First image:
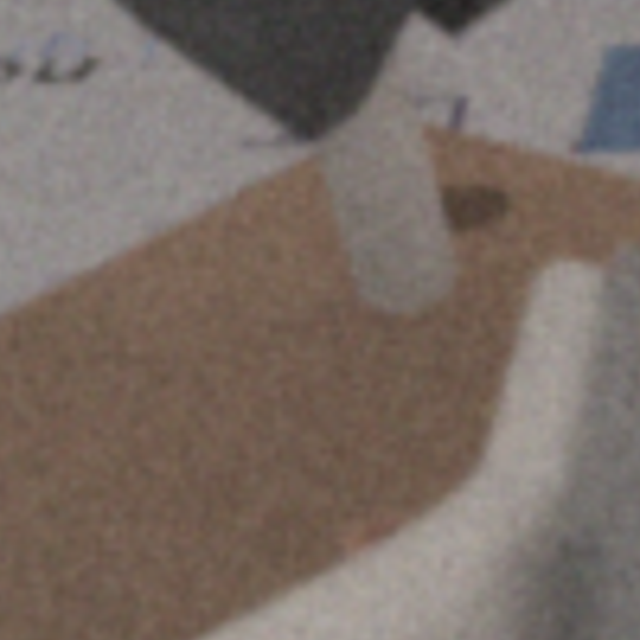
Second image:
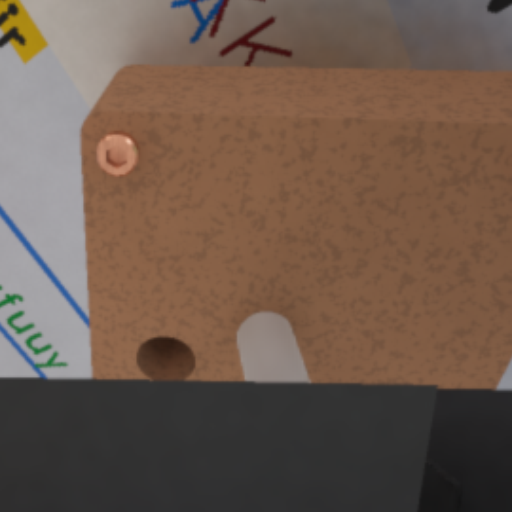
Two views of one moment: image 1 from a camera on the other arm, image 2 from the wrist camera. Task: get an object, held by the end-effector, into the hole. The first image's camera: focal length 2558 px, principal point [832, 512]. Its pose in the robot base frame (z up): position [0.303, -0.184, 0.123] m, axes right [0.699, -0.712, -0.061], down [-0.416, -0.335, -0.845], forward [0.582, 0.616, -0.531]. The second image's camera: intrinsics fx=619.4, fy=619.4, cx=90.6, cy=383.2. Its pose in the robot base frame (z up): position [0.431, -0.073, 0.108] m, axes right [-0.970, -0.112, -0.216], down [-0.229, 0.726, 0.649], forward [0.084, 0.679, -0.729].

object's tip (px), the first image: [409, 287]
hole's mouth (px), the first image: [457, 208]
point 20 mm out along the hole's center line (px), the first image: [426, 4]
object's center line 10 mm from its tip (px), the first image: [383, 191]
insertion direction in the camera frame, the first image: [0.06, 0.85, 0.53]
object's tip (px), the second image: [263, 332]
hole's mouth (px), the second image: [165, 360]
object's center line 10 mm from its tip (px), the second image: [273, 369]
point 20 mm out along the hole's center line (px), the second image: [148, 441]
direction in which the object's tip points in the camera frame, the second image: [0.06, -0.62, 0.78]
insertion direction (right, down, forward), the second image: [0.22, -0.65, 0.73]
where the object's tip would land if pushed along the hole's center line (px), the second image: [263, 328]
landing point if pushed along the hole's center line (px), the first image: [411, 297]
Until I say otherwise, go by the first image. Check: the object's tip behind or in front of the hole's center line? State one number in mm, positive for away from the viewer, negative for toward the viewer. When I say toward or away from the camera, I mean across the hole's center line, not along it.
-17.0
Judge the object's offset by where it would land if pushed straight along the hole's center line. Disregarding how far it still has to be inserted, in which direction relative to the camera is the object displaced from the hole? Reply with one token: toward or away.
toward
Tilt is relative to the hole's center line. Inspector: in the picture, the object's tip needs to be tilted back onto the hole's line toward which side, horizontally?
Left
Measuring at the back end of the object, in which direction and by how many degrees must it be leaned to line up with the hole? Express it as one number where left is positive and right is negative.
-5°
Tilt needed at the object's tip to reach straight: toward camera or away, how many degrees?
Toward, 8°
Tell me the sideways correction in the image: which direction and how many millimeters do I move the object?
Right, 5.3 mm
